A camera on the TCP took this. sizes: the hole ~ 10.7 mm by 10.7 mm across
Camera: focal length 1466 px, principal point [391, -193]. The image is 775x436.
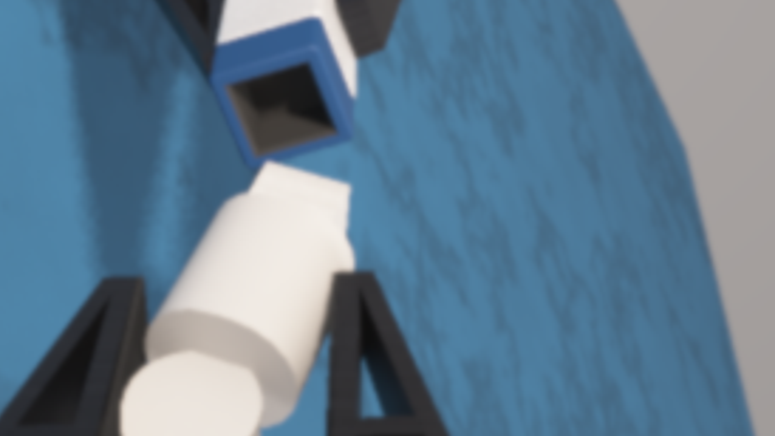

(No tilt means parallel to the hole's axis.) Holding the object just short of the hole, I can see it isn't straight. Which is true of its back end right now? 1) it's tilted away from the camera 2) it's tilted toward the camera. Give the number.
1
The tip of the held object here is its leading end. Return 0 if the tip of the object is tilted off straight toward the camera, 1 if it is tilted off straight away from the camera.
0
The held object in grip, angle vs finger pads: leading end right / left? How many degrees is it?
Right, 18°
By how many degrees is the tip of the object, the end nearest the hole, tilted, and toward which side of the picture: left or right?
17° to the right
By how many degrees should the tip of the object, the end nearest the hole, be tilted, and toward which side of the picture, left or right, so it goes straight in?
17° to the left
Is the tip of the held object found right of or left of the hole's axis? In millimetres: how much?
Right, 4.2 mm
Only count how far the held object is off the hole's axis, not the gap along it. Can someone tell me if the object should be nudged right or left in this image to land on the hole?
It should be nudged left.
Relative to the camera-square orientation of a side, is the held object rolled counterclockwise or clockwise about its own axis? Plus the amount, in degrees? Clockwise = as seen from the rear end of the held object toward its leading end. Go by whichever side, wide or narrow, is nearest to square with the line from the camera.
Counterclockwise, 18°
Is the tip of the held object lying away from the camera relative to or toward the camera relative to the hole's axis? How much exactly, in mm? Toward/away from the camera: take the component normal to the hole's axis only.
Toward, 2.1 mm
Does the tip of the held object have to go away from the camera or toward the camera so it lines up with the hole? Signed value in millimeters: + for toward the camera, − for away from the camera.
-2.1
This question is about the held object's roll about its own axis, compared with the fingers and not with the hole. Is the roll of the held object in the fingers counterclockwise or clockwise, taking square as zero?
Clockwise
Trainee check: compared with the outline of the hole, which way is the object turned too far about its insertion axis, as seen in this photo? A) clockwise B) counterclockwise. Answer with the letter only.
A
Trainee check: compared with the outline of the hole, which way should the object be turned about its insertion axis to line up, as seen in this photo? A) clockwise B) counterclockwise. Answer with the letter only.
B
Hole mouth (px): [281, 109]
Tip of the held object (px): [306, 205]
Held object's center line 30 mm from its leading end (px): [201, 405]
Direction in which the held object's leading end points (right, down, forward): [0.30, -0.44, 0.84]
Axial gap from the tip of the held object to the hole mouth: 23.1 mm
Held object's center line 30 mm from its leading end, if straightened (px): [293, 390]
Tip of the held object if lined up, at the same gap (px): [269, 217]
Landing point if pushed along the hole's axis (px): [314, 98]
